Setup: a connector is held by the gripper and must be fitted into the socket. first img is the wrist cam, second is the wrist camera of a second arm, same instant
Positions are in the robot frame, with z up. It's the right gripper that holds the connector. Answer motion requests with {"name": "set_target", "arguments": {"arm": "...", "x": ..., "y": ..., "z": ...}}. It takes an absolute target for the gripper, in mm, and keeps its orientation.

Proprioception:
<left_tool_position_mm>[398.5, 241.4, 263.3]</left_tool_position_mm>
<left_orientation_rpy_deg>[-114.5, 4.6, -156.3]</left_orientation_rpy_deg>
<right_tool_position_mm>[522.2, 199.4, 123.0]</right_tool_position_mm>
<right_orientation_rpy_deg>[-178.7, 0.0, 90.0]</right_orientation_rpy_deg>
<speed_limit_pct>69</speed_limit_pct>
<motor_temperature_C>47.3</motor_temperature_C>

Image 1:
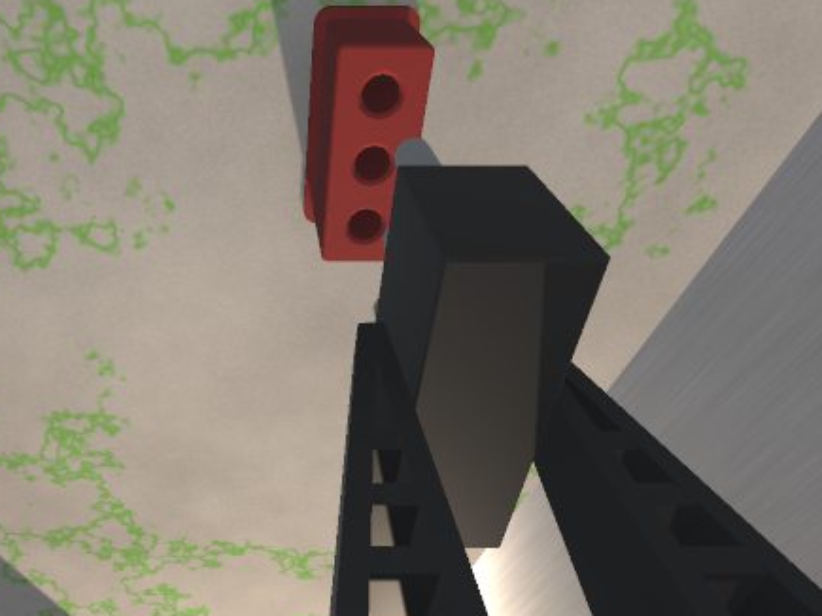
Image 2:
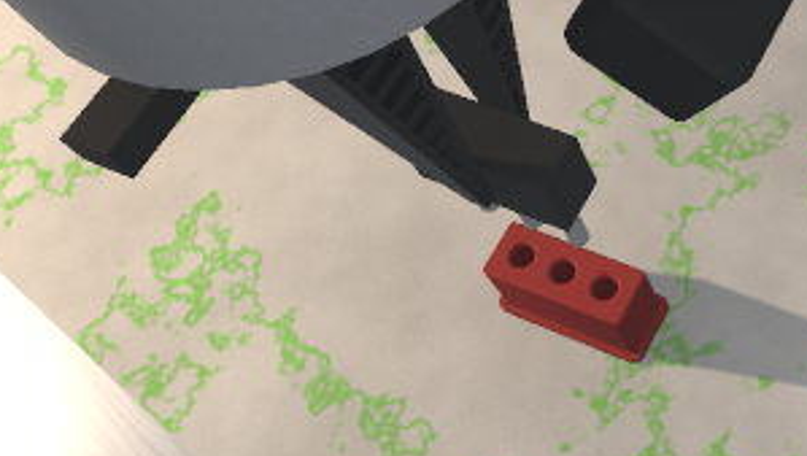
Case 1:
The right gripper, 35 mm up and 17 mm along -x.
{"name": "set_target", "arguments": {"arm": "right", "x": 505.2, "y": 199.4, "z": 158.0}}

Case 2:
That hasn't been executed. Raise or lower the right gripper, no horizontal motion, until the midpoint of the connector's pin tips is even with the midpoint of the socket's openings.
{"name": "set_target", "arguments": {"arm": "right", "x": 522.2, "y": 199.4, "z": 95.8}}
